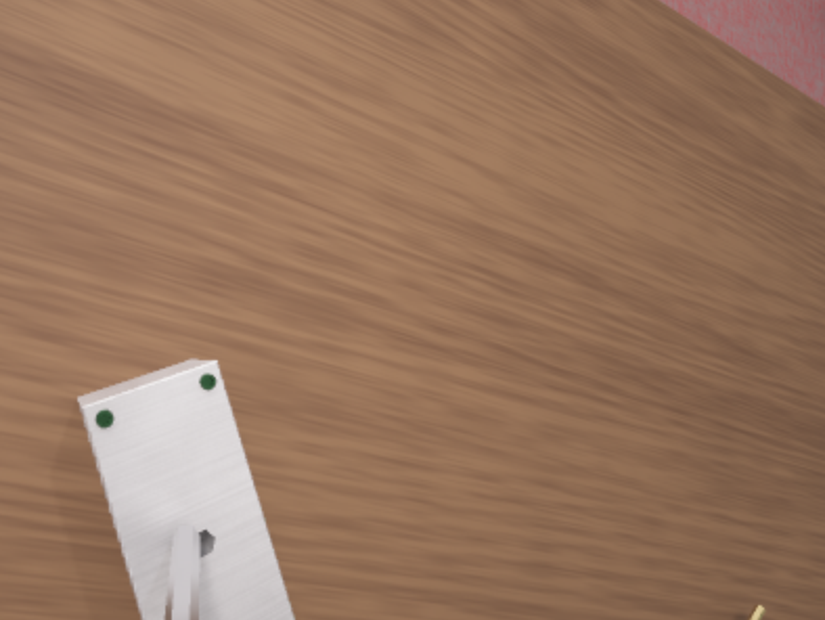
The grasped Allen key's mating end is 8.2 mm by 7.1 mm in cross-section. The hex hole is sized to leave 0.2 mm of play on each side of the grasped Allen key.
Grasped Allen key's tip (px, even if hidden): (186, 535)
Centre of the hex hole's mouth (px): (203, 543)
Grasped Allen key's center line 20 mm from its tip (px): (184, 577)
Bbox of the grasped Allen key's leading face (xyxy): [175, 525, 197, 545]
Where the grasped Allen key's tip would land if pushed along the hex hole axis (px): (185, 534)
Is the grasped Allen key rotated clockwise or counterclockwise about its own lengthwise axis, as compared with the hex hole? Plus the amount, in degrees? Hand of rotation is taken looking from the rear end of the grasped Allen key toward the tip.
15° clockwise
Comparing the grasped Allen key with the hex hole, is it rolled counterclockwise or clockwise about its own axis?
Clockwise
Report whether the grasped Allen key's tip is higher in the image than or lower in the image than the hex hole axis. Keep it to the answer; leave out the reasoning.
Higher
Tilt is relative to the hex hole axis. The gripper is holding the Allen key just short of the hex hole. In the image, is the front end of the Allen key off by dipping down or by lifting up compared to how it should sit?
up
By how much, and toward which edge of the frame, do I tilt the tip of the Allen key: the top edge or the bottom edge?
10° toward the bottom edge
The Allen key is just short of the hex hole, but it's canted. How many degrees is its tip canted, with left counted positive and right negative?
-17°
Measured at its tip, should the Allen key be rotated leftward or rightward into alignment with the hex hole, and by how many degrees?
Leftward, 17°
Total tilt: 20°
